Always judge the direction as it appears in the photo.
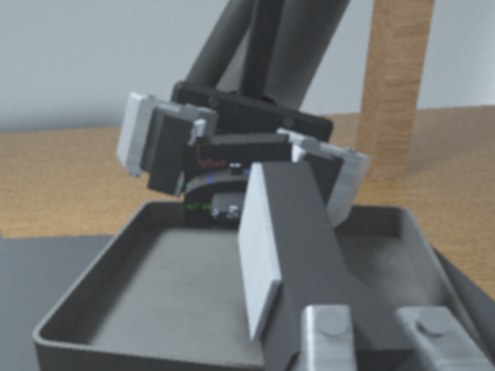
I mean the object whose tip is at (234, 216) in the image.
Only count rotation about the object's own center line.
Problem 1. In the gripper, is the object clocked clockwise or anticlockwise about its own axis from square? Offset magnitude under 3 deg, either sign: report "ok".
Anticlockwise
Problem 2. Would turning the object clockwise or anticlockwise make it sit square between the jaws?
Clockwise
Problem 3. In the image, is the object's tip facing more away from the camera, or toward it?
Toward
